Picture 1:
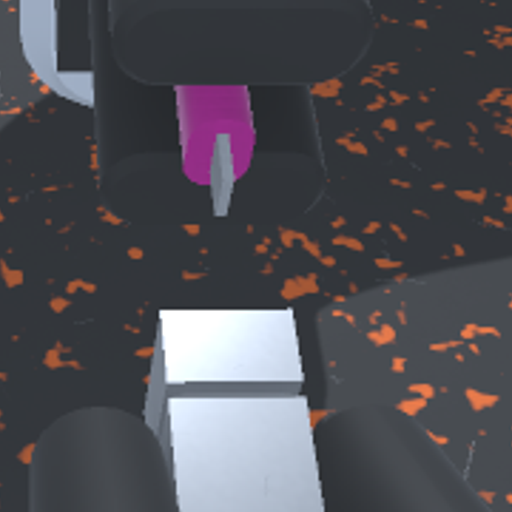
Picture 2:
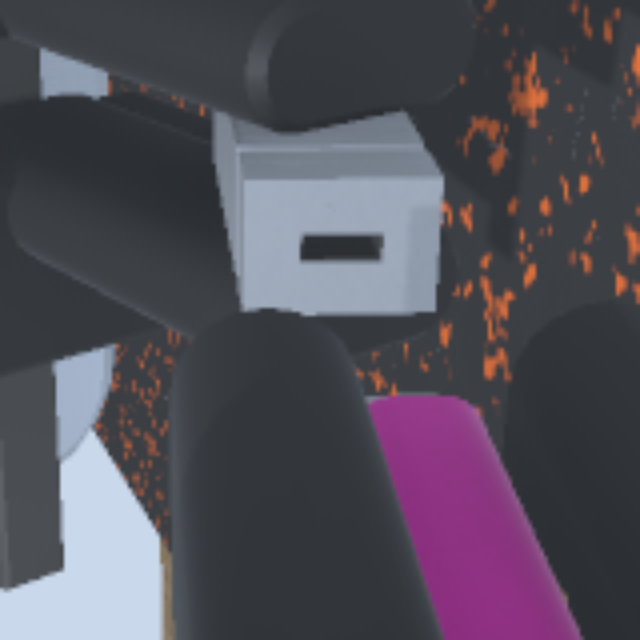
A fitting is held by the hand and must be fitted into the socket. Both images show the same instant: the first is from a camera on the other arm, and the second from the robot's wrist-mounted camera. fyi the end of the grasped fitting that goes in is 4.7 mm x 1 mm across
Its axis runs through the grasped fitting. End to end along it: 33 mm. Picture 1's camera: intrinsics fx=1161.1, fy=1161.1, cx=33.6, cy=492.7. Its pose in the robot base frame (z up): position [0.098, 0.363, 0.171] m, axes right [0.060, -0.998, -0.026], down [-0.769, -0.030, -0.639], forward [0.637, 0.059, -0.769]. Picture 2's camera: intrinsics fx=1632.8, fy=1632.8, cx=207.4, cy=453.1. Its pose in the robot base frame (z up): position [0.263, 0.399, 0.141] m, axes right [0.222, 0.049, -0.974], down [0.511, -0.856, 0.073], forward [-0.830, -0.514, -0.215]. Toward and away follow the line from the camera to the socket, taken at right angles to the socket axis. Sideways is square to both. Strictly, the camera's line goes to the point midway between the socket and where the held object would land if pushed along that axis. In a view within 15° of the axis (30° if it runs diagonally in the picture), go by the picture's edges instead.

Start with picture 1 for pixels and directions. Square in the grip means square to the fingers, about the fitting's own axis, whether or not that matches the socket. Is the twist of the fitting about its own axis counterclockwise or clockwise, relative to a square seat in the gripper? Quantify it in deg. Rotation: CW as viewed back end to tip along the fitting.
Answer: 0°
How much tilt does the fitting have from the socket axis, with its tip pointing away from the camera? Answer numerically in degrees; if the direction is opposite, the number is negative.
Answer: 0
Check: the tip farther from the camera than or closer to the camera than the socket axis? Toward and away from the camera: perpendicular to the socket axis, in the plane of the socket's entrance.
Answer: Farther
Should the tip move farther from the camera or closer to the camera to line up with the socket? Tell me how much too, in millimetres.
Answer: 2 mm closer
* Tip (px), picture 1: [224, 198]
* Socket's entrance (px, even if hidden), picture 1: [213, 363]
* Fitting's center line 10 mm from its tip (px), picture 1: [214, 118]
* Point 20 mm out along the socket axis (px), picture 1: [192, 177]
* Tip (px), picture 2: [398, 402]
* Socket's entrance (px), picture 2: [341, 248]
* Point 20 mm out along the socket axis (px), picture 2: [385, 367]
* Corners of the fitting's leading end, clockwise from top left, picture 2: [360, 395], [438, 393], [437, 409], [359, 410]
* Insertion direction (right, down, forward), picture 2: [-0.05, -0.45, 0.89]
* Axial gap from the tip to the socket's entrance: 19 mm
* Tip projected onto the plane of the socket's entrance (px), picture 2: [357, 287]
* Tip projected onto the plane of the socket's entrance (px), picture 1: [247, 371]
